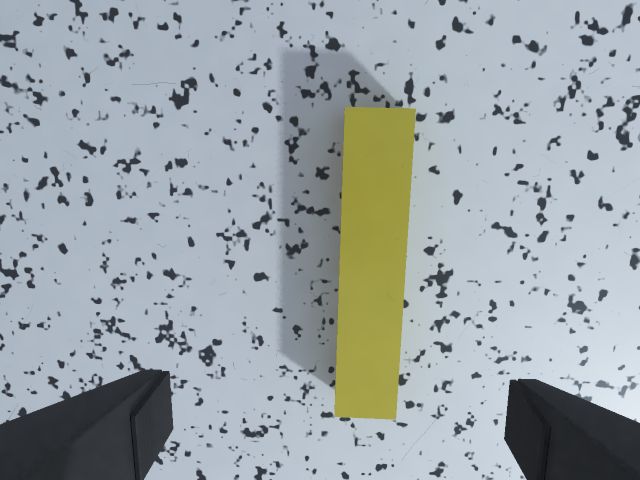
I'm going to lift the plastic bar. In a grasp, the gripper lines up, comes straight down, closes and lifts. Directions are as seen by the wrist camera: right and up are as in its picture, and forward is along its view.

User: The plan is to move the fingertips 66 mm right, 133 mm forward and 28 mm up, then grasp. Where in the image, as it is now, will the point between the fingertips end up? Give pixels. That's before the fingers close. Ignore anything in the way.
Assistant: (446, 270)

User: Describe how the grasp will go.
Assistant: A finger hits the plastic bar on the way in.

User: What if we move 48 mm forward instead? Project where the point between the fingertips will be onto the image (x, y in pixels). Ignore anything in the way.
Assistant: (332, 358)

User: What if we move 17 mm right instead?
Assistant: (398, 404)

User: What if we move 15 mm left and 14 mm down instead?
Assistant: (282, 456)

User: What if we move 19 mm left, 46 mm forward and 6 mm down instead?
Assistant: (280, 376)
